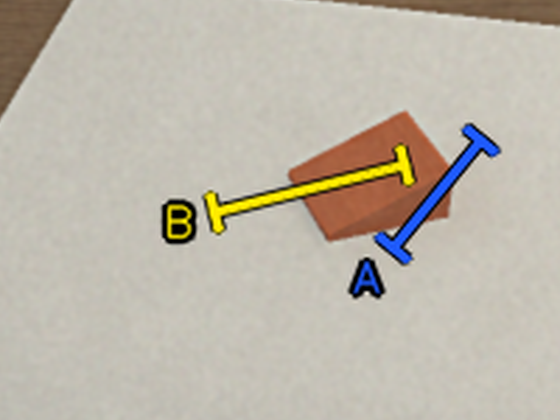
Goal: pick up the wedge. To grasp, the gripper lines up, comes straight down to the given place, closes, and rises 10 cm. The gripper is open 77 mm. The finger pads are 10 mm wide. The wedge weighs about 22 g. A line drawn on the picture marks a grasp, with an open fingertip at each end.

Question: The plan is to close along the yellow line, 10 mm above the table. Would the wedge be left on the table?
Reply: Yes.
